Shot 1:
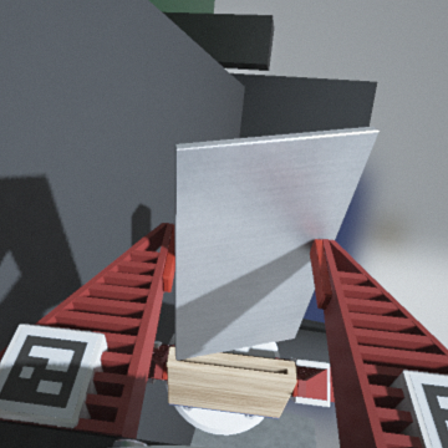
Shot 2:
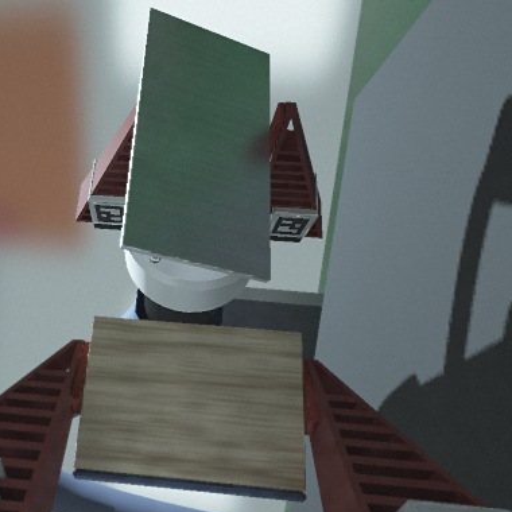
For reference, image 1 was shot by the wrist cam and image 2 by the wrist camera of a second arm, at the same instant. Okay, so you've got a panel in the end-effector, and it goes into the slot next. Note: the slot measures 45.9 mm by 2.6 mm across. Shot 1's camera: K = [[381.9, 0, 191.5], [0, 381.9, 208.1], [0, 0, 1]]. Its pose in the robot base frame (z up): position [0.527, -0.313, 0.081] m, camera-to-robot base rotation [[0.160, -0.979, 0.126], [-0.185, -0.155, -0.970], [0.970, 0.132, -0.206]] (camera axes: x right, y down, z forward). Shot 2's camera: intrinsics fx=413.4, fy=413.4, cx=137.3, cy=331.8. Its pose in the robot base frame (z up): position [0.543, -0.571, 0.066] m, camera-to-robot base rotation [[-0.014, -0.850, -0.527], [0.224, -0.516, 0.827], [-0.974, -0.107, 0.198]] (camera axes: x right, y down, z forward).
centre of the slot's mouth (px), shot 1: (231, 364)
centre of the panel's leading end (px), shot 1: (236, 346)
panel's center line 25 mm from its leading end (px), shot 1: (244, 308)
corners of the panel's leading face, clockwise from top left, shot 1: (174, 355), (292, 333), (294, 338), (176, 361)
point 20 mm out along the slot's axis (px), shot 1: (236, 339)
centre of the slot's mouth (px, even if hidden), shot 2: (194, 329)
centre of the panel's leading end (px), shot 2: (198, 265)
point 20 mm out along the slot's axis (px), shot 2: (198, 260)
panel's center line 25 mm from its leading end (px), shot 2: (202, 190)
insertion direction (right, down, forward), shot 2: [-0.09, 0.95, -0.30]
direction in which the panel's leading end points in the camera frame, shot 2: [-0.09, 0.95, -0.30]
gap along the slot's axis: 20 mm
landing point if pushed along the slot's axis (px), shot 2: (194, 333)
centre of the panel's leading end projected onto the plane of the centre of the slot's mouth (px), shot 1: (230, 371)

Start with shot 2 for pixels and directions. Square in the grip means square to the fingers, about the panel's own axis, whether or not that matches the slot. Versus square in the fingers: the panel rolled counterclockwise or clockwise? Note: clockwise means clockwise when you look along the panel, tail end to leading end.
counterclockwise

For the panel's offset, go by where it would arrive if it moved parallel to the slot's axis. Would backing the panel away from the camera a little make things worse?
Yes

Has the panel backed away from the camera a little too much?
Yes

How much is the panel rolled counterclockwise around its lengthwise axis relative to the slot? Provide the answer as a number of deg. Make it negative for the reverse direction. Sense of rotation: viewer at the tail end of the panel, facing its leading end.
+18

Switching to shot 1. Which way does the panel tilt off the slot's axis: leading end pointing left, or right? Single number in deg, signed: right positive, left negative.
0
